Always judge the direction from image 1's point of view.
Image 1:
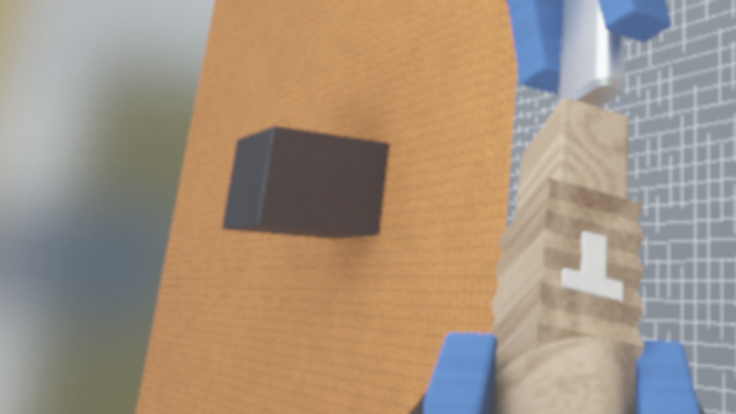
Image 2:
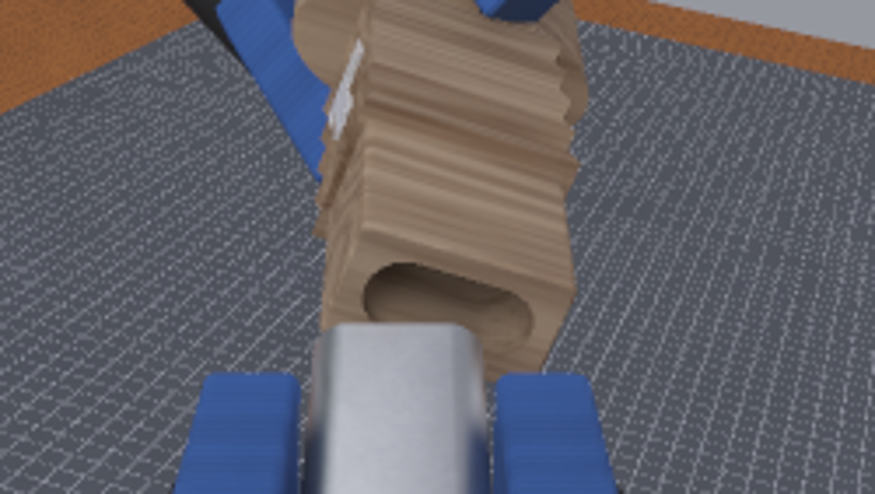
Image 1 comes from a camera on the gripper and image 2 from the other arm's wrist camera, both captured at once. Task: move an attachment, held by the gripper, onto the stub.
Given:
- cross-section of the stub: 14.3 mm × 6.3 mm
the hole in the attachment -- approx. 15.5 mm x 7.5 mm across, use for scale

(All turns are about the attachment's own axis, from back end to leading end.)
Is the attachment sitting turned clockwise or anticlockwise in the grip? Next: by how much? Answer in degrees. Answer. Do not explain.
clockwise, 22°
